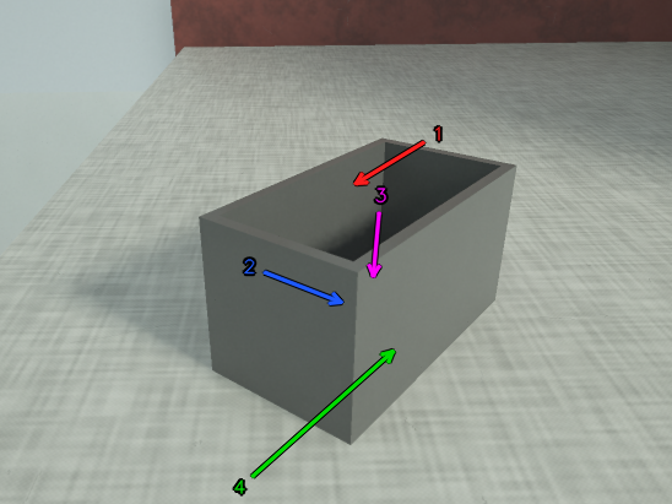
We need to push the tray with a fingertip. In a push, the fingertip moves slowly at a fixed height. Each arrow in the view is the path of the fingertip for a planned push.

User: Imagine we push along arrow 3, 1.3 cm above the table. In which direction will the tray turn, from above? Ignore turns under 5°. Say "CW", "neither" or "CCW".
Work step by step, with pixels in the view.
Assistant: The push goes from [379, 213] to [373, 275].
In the view, it goes mostly down.
The center of mass is at [368, 276]. Projected to the push's height, it's at [367, 300].
The push's line passes through the center of mass.
Pushing down, through the center of mass, slides it with almost no turn.
Answer: neither
